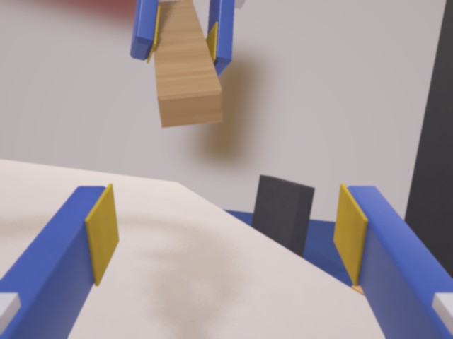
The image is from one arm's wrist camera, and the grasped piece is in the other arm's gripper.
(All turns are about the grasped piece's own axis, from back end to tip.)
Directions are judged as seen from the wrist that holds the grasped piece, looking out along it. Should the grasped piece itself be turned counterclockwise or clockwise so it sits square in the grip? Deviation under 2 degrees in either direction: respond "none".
Counterclockwise

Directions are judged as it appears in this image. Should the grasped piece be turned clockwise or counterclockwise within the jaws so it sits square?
Clockwise

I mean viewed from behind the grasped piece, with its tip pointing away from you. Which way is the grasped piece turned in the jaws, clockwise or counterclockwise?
Clockwise
